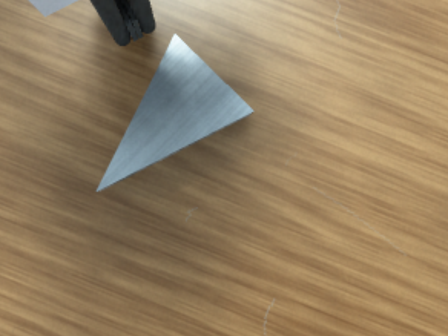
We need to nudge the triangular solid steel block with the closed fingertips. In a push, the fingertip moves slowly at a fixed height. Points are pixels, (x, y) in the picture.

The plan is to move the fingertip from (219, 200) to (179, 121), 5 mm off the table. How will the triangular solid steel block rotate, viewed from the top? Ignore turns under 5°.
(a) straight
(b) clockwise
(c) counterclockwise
a

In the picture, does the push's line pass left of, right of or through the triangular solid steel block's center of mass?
Through it

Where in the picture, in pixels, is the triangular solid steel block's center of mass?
(175, 113)

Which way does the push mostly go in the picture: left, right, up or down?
up
